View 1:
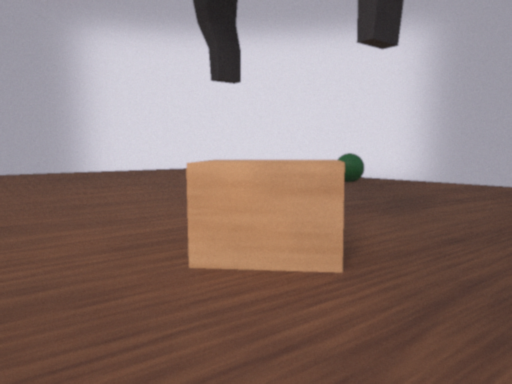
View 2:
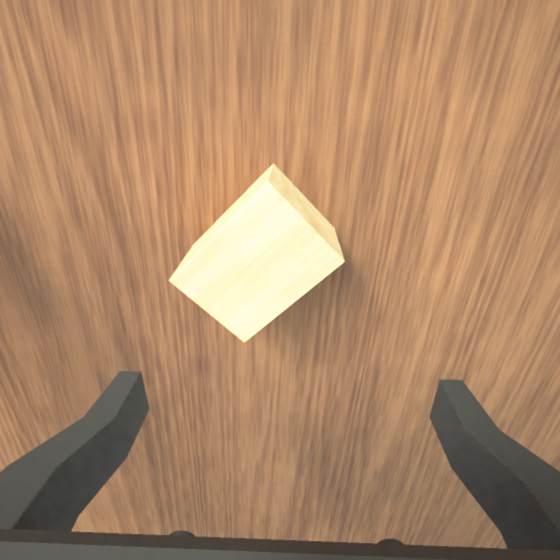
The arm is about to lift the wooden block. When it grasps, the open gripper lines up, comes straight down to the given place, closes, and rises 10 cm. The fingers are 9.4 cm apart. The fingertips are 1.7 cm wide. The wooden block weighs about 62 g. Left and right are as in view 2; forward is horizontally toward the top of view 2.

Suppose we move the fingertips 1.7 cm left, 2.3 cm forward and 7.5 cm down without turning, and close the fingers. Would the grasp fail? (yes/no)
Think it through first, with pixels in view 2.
Open fingertips: [159, 243] and [352, 246]
Their height above the table: 1.0 cm
Way in: clear.
The fingers overlap it by 3.1 cm from their tips.
Width at the pads: 7.1 cm
Once gripped, the pads press on it head-on.
Weight: about 62 g
Center of mass: [259, 251], 0.1 cm horizontally from the middle of where it's gripped
The pads can hold that.
Answer: no

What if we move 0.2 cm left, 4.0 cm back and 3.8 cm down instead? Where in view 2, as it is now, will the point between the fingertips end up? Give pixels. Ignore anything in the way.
[283, 396]

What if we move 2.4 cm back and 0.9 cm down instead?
[287, 423]

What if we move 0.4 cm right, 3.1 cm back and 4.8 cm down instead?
[296, 368]

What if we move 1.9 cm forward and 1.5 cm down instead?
[289, 320]
